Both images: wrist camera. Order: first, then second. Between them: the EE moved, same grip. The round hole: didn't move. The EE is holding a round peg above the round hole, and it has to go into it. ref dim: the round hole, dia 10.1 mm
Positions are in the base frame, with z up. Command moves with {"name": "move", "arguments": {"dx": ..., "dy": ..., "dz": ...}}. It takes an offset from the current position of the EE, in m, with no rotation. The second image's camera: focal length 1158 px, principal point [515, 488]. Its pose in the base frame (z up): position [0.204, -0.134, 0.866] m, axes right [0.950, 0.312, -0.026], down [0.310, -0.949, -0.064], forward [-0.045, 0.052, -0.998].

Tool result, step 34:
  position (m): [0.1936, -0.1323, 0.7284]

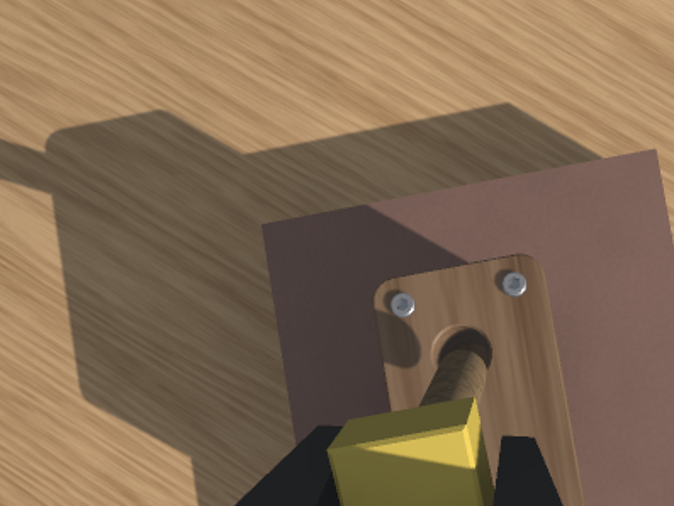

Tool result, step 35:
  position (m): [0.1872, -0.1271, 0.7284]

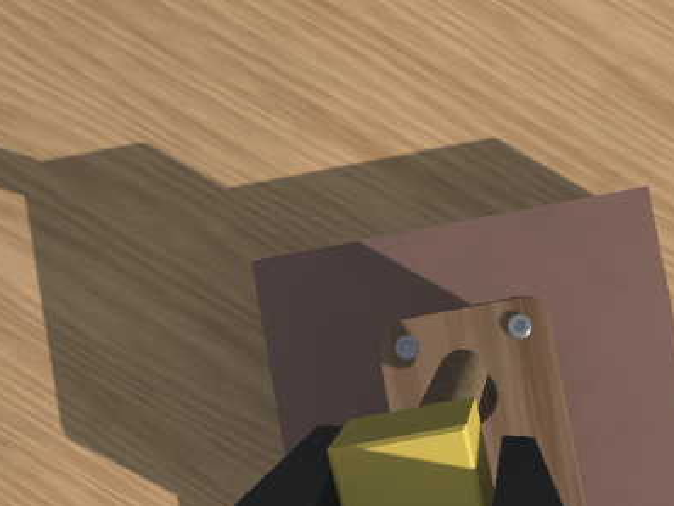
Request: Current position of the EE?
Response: [0.1872, -0.1271, 0.7284]
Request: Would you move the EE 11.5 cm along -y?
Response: {"name": "move", "arguments": {"dx": 0.0000, "dy": -0.1150, "dz": 0.0000}}
